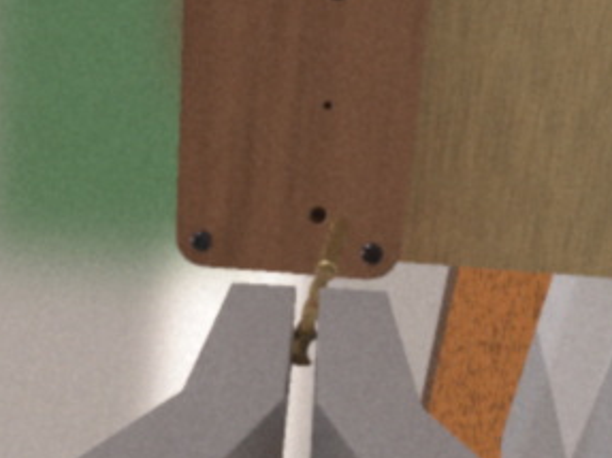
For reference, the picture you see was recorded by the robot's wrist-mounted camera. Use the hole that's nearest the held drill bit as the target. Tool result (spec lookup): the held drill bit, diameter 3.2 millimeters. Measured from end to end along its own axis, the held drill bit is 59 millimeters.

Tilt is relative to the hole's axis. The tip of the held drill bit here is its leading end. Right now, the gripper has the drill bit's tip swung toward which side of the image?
Right

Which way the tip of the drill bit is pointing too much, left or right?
It points too much to the right.

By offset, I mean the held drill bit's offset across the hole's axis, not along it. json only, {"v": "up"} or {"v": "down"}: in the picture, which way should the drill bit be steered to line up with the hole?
{"v": "down"}

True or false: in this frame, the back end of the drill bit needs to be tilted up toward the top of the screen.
True

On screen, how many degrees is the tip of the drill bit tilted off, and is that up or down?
4.0°, up

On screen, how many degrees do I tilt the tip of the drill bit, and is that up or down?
4.0°, down

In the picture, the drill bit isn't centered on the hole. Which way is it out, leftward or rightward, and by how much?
Rightward, 4.1 mm

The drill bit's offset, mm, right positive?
4.1 mm

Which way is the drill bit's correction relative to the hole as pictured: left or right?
Left
